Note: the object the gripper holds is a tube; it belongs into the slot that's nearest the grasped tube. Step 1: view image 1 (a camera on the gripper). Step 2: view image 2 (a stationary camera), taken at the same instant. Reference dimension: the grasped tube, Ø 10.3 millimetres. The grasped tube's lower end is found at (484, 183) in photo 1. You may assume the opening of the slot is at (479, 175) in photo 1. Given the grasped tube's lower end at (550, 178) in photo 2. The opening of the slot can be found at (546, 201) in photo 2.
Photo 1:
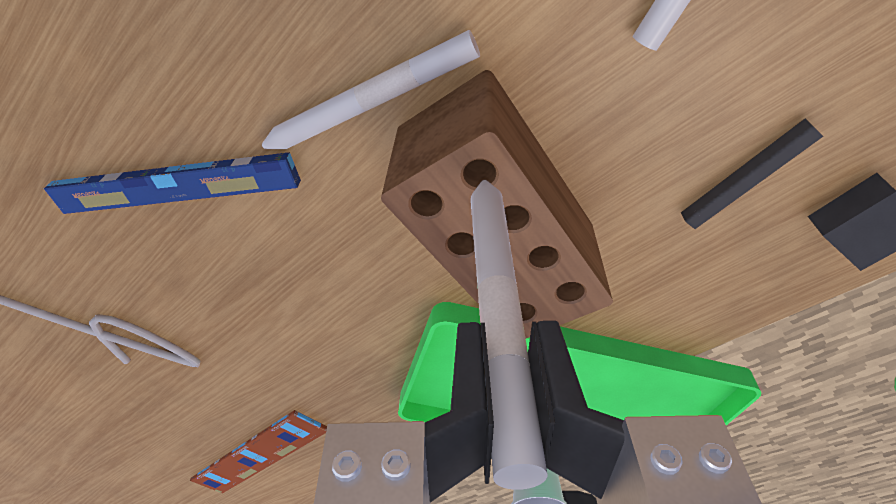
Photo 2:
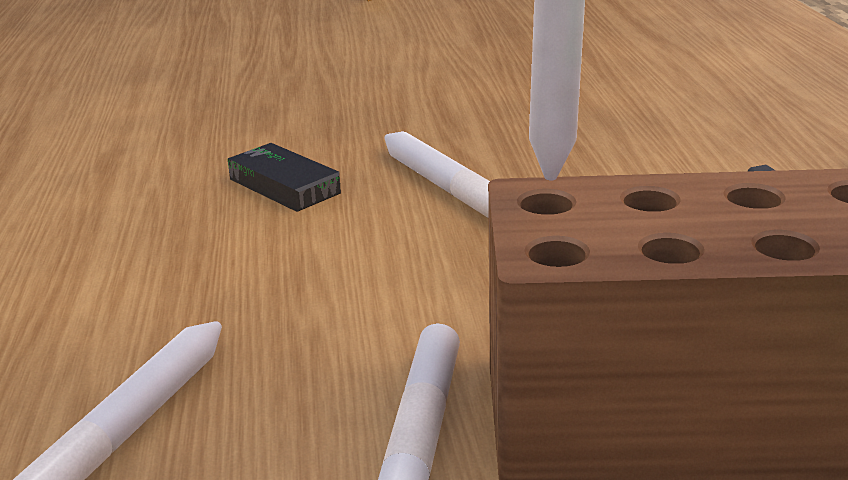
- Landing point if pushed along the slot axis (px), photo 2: (550, 198)
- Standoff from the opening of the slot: 5 mm
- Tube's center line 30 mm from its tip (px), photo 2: (557, 43)
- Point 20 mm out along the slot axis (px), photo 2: (548, 116)

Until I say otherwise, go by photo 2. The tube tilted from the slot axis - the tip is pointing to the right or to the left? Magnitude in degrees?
Left, 1°
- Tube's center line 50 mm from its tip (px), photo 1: (497, 289)

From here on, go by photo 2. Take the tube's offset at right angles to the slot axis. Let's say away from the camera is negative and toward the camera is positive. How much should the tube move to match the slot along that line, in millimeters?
+1 mm
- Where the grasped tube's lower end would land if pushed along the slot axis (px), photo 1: (484, 175)
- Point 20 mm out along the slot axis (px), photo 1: (479, 209)

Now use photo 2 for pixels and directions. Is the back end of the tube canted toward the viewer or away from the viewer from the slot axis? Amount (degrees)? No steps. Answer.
Away, 3°

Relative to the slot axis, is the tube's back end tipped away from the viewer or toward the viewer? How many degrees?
Away, 3°

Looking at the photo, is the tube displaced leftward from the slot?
No

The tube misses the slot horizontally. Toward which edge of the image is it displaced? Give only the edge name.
right
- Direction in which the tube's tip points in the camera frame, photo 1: [-0.01, -0.65, 0.76]

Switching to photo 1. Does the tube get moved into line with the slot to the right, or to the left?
left

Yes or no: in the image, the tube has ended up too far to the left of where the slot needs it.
No
